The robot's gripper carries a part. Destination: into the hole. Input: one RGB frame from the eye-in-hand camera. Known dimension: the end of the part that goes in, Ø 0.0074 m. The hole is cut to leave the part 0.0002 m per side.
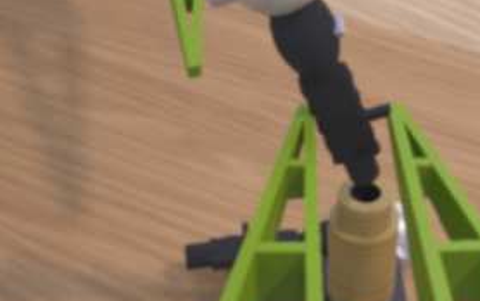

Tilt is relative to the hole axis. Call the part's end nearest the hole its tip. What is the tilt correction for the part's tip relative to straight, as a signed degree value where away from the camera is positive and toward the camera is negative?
-13°
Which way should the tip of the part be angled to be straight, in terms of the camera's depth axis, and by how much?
Toward the camera, 13°
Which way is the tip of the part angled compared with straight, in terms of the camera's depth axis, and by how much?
Away from the camera, 13°
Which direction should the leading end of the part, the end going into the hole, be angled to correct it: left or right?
left
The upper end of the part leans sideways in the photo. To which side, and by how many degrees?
Left, 17°
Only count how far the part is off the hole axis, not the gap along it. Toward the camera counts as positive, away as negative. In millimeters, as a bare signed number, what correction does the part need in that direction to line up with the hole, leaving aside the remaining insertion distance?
-1.4
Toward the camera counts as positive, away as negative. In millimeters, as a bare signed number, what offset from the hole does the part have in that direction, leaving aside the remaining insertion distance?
1.4
